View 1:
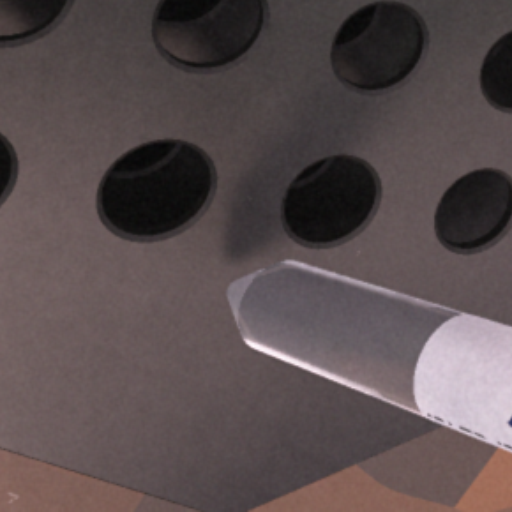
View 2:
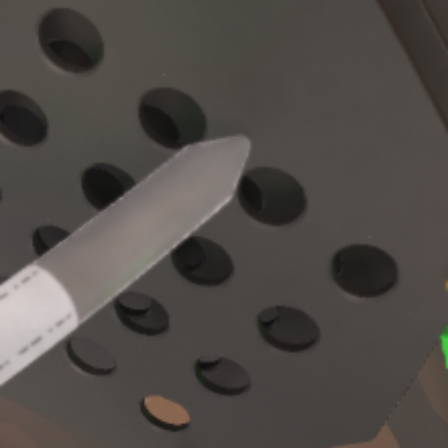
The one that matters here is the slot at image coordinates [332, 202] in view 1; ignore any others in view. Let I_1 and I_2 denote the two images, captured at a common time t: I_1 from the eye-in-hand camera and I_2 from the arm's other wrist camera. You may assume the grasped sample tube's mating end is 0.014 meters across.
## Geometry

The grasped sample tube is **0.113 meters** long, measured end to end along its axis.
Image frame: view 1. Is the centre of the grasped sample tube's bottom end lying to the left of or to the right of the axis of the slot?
left
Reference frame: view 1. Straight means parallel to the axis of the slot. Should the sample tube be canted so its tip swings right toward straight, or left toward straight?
Right
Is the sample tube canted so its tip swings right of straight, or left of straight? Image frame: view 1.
Left
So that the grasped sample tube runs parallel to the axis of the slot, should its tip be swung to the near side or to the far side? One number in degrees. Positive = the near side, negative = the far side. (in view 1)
1.5
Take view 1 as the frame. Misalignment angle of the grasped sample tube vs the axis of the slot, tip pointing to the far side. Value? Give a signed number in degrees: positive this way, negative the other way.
1.5
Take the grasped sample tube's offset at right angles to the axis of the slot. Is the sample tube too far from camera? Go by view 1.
Yes
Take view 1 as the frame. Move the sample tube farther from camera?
No
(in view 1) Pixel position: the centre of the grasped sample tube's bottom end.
(236, 290)
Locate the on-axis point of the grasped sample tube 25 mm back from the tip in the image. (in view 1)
(324, 321)
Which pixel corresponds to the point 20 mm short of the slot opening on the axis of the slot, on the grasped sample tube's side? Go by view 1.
(366, 250)
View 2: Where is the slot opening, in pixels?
(170, 121)
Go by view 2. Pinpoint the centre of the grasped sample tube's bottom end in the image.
(244, 142)
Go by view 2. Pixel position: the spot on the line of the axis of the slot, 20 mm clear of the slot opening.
(137, 172)
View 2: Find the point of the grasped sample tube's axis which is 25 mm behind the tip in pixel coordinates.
(166, 207)
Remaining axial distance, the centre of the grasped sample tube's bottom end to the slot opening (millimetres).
7.2 mm
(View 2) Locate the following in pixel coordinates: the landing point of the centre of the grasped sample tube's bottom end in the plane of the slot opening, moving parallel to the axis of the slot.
(253, 124)
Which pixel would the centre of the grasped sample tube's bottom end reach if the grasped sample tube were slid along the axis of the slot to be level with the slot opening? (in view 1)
(227, 270)
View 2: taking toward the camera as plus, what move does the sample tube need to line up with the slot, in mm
-10.8 mm
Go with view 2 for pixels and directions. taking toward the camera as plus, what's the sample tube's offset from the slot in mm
+10.8 mm
